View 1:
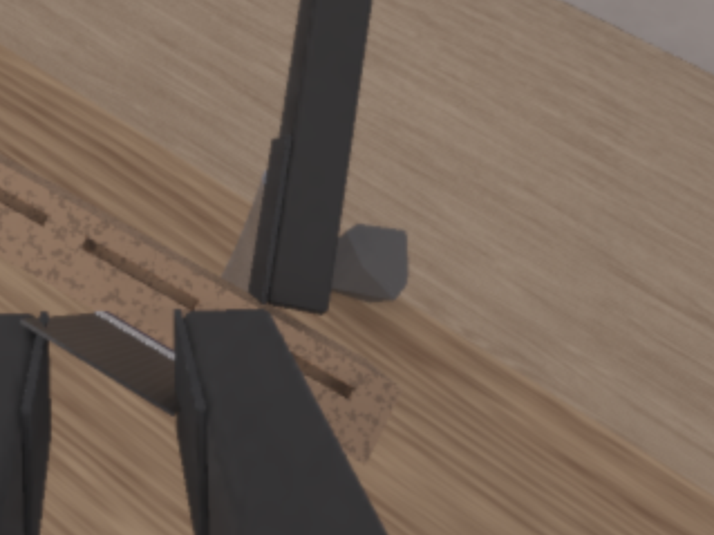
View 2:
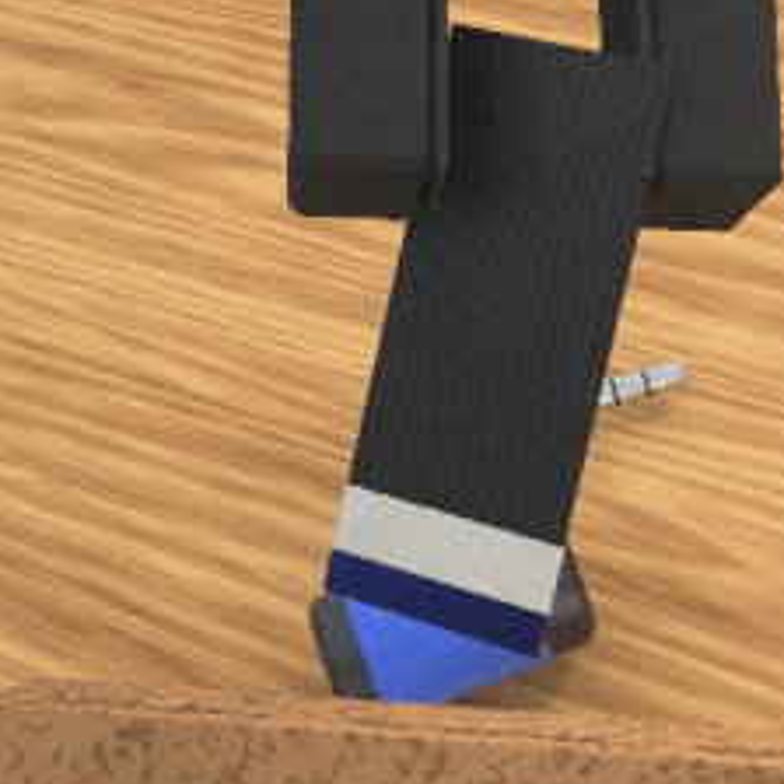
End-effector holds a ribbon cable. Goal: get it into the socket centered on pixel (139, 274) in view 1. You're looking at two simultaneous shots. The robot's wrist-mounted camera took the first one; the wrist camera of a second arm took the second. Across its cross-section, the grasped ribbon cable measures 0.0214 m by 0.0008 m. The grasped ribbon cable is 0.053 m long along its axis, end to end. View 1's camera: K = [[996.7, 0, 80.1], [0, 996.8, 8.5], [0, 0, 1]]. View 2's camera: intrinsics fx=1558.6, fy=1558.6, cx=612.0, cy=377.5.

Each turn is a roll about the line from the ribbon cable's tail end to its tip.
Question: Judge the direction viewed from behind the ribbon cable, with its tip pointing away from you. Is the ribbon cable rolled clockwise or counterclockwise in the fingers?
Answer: clockwise

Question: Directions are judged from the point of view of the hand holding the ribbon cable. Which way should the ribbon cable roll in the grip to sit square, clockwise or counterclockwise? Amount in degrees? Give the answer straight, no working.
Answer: counterclockwise, 30°

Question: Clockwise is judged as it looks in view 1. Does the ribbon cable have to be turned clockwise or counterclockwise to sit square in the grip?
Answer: counterclockwise

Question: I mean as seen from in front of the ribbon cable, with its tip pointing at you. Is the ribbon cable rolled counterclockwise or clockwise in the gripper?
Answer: counterclockwise
